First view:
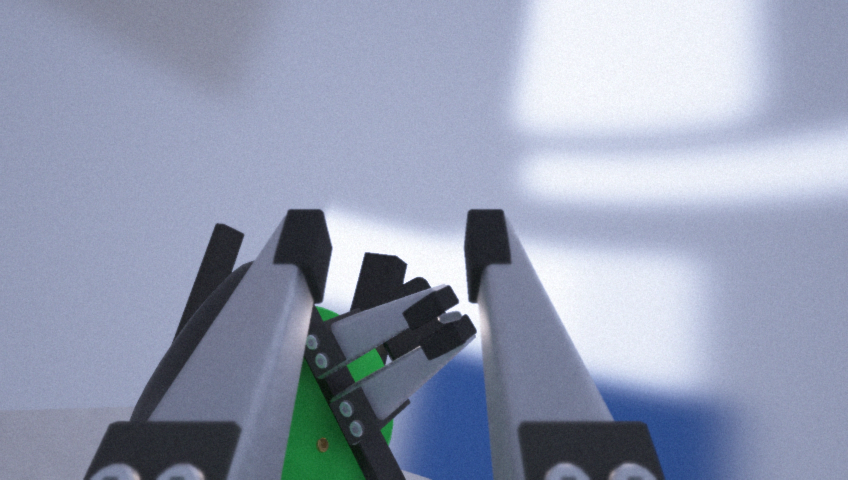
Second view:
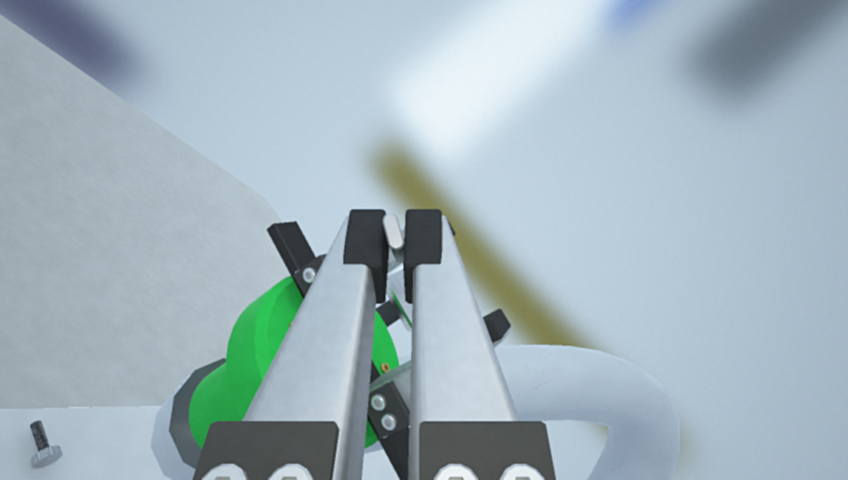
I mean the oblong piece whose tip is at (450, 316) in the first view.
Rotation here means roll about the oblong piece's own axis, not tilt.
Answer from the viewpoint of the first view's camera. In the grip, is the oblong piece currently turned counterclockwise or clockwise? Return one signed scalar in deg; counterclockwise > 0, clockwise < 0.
-15

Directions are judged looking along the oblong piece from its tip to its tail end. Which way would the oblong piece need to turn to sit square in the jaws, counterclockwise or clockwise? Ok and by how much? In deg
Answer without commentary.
counterclockwise, 15°
